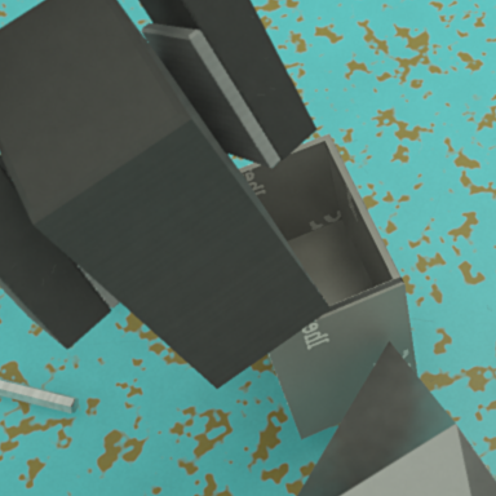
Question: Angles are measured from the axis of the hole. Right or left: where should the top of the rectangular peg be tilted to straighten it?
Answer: right
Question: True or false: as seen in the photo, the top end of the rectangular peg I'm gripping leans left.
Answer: True
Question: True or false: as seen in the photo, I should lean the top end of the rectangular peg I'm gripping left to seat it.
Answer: False
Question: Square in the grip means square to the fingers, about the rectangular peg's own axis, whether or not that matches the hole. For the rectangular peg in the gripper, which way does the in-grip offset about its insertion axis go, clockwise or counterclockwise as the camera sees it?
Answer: clockwise
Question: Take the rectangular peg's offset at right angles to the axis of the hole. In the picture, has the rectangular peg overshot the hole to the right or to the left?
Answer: It has overshot to the left.
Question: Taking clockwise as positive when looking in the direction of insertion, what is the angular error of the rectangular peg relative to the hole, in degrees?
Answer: -8°
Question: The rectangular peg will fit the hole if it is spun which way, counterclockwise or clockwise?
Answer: clockwise
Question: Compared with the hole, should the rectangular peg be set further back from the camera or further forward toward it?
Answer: Further back
